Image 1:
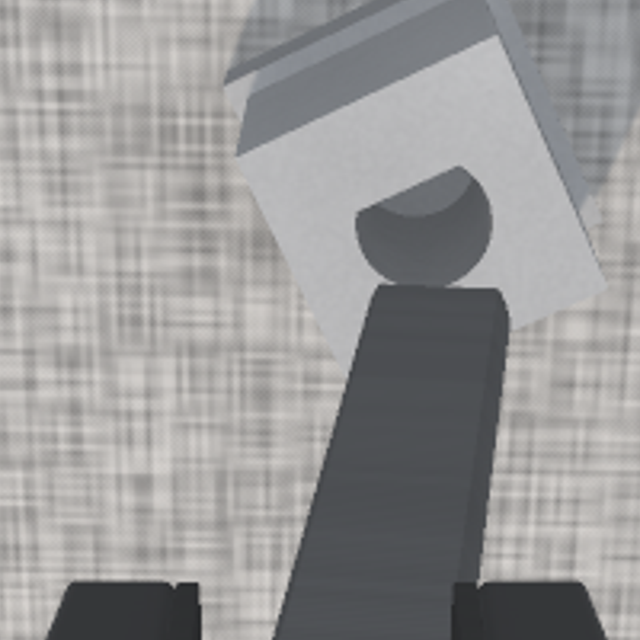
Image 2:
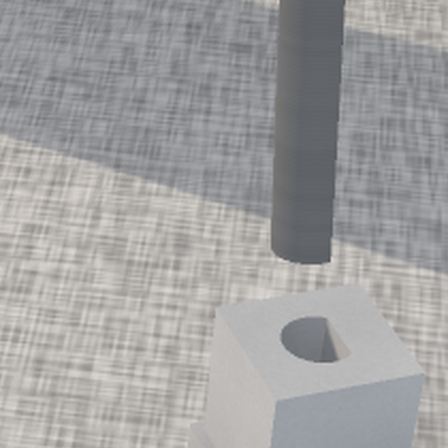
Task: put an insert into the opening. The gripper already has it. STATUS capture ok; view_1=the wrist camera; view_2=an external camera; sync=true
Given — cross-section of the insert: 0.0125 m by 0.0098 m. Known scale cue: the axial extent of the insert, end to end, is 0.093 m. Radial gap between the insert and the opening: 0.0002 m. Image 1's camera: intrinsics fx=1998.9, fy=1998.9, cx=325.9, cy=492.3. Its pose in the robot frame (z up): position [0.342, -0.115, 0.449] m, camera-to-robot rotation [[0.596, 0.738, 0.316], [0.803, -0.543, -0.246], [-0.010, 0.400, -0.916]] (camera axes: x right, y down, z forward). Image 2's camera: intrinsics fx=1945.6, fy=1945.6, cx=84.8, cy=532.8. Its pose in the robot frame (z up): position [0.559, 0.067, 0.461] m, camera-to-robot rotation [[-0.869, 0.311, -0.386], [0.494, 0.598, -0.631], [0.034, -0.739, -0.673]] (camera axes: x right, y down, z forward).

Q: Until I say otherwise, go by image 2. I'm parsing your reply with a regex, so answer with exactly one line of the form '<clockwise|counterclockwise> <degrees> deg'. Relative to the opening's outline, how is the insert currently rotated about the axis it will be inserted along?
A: clockwise 25 deg
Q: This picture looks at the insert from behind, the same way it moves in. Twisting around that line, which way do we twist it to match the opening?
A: Counterclockwise.
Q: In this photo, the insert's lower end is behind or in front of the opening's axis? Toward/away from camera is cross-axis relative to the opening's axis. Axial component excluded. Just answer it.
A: in front
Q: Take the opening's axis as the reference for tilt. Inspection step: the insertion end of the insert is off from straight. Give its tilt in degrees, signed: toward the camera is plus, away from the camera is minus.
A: 7°
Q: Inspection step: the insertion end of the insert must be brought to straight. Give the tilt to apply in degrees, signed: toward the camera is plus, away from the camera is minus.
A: -7°
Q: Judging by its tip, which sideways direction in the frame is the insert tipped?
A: Right
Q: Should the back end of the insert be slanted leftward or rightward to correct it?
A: It should be slanted rightward.
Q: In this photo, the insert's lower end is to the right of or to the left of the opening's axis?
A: left
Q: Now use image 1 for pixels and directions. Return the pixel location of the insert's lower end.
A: (437, 324)
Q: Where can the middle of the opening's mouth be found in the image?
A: (424, 224)
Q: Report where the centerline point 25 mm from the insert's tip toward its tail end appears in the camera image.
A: (411, 451)
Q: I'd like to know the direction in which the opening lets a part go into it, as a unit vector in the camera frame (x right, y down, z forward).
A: [0.01, -0.40, 0.92]
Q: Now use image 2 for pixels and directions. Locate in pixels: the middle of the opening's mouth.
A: (318, 339)
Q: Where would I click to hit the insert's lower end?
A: (309, 246)
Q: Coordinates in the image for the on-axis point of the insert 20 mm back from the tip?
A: (314, 131)
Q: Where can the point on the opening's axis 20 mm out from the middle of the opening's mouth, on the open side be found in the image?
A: (333, 239)
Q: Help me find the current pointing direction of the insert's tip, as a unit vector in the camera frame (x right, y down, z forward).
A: [0.02, 0.82, 0.57]
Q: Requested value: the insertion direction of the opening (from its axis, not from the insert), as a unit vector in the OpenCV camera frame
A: [-0.03, 0.74, 0.67]
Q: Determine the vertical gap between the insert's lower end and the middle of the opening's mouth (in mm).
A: 18.6
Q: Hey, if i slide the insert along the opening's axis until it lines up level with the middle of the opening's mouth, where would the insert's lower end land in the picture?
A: (296, 339)
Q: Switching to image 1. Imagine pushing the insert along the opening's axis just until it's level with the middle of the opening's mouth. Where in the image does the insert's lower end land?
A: (429, 261)
